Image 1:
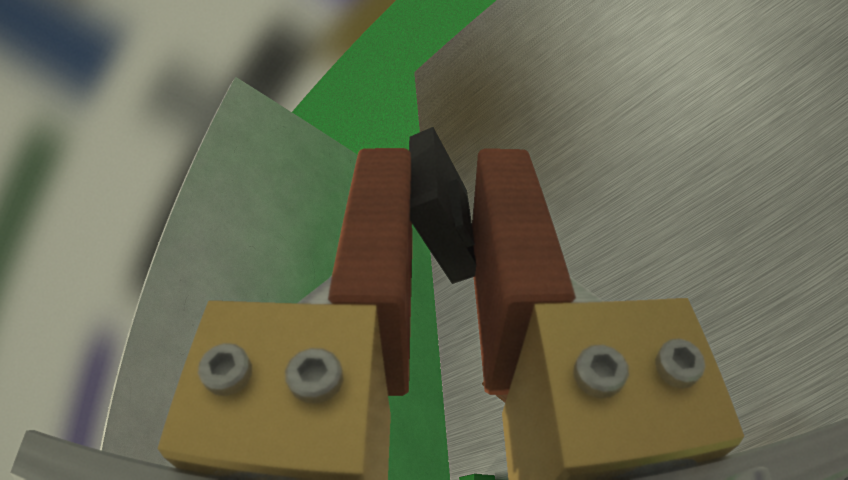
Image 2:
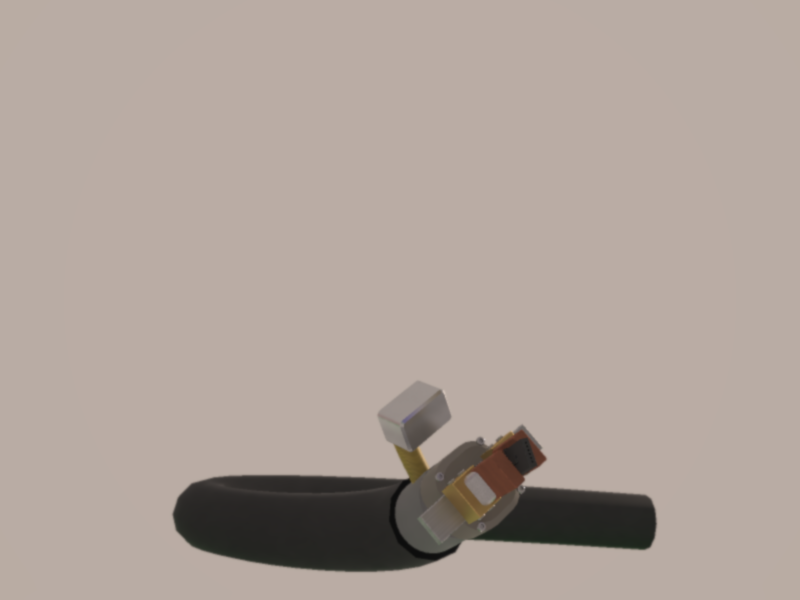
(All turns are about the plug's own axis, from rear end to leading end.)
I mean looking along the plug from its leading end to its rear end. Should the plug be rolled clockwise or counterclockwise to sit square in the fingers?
counterclockwise
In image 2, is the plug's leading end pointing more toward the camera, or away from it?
toward
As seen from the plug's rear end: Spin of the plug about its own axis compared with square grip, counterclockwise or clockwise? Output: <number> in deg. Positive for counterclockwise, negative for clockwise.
26
